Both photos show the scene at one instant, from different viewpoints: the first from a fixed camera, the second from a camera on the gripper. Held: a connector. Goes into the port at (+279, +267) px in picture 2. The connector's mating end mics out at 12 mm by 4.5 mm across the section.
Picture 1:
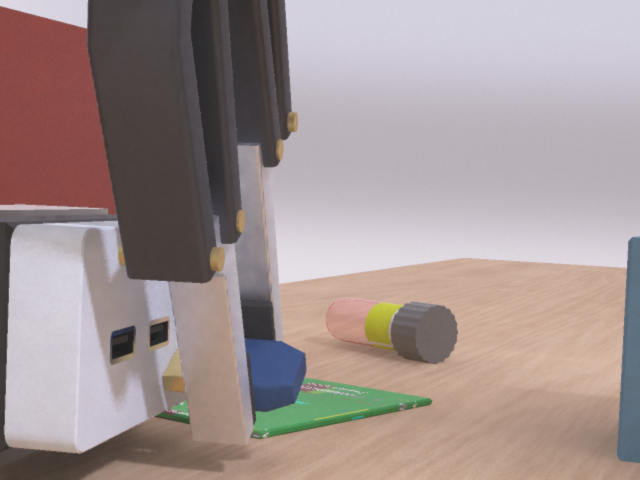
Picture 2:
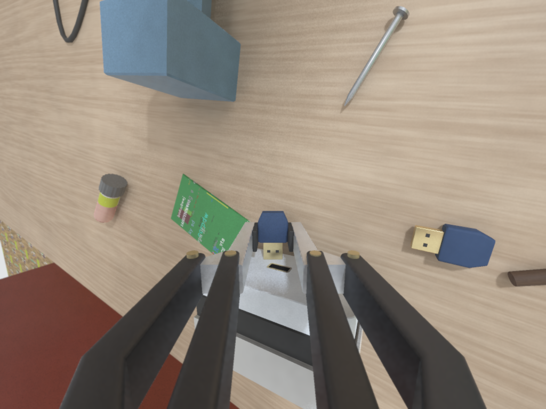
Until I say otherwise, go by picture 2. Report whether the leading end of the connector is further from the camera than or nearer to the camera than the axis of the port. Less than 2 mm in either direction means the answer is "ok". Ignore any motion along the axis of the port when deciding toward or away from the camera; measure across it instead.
further
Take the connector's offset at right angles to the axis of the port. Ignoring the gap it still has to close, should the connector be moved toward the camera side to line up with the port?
Yes
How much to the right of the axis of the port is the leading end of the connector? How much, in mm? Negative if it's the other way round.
-3.9
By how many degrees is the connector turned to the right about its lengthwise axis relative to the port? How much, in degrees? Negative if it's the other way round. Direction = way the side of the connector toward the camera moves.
27.2
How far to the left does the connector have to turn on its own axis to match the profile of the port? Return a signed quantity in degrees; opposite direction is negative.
27.2
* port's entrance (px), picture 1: [159, 333]
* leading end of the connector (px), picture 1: [170, 368]
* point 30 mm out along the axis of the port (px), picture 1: [289, 342]
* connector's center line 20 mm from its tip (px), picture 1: [254, 374]
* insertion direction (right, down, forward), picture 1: [-0.98, -0.05, 0.20]
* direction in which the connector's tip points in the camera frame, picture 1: [-0.98, -0.05, 0.20]
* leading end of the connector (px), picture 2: [273, 258]
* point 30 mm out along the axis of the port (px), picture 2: [279, 218]
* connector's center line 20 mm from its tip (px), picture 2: [273, 228]
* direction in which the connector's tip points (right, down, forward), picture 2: [0.00, 0.98, 0.20]
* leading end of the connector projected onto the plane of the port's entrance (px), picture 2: [272, 258]
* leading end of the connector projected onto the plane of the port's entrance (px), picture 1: [170, 368]
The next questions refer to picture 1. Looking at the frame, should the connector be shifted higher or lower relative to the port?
Higher
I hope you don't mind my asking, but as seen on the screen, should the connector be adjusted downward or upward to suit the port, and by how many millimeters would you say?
Upward, 7.7 mm
